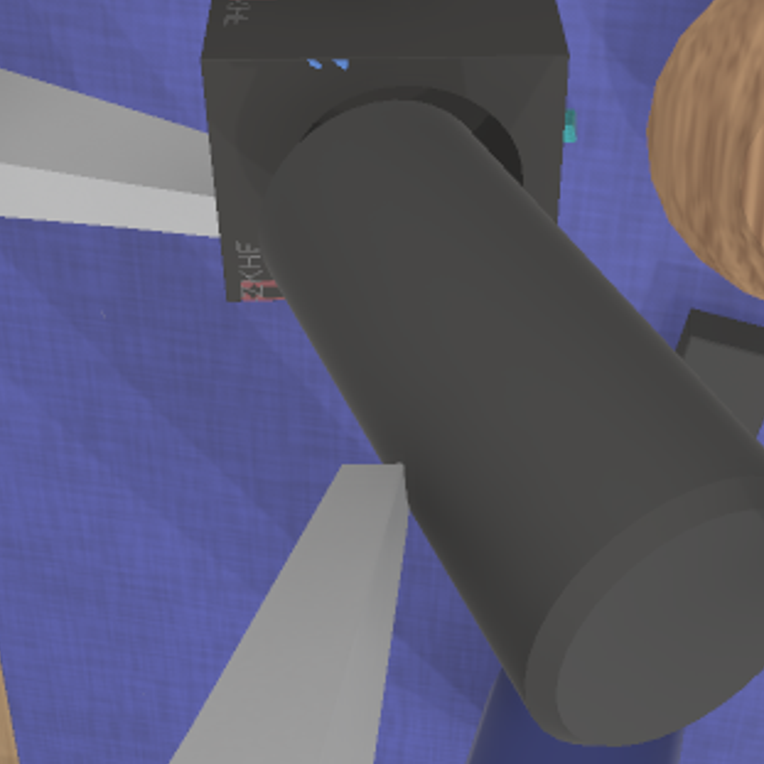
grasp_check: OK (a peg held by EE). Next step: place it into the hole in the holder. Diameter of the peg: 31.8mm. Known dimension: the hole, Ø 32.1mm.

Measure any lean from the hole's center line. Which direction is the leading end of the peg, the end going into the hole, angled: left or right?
left

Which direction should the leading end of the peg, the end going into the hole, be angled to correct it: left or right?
right

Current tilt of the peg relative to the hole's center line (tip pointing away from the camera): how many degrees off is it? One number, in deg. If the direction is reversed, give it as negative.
3

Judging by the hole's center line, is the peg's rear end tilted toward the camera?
yes

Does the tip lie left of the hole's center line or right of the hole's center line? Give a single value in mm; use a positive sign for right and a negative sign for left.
-4.9

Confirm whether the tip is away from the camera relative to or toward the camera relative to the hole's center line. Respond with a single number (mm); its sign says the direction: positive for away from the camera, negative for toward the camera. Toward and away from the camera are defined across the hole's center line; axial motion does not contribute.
-2.7

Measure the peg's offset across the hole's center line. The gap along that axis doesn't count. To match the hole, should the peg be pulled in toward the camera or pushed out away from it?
Pushed out
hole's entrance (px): [407, 185]
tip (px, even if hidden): [370, 201]
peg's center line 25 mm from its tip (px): [450, 307]
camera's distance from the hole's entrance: 18.7 cm
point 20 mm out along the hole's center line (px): [411, 278]
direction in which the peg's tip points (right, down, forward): [-0.47, -0.48, 0.74]
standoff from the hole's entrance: 7.1 mm
